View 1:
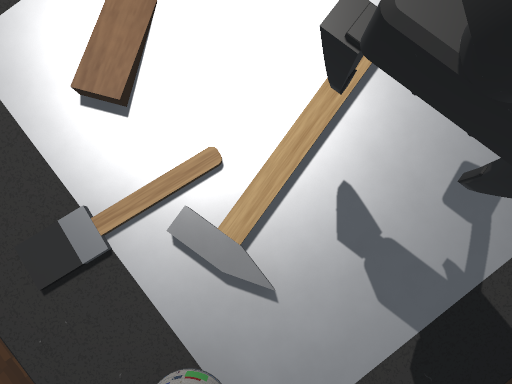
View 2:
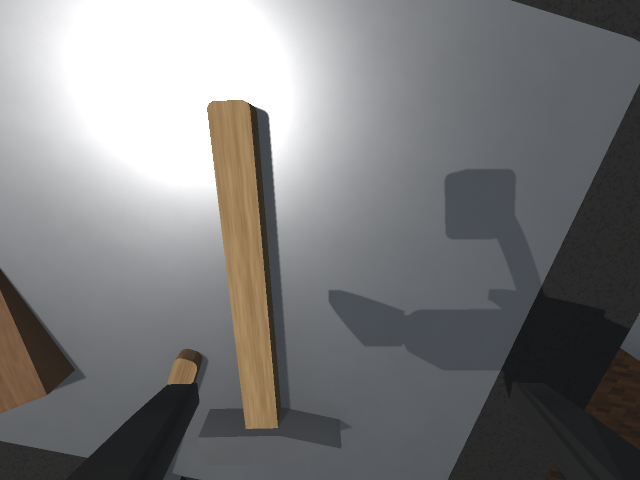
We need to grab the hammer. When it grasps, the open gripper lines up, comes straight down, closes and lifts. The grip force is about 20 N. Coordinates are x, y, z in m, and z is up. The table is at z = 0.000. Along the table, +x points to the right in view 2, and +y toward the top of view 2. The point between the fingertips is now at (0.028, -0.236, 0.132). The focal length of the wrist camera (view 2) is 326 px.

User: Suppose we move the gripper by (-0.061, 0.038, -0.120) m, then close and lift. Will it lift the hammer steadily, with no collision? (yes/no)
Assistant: no

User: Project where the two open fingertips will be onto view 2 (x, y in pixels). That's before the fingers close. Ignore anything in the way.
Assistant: (165, 206) and (320, 205)
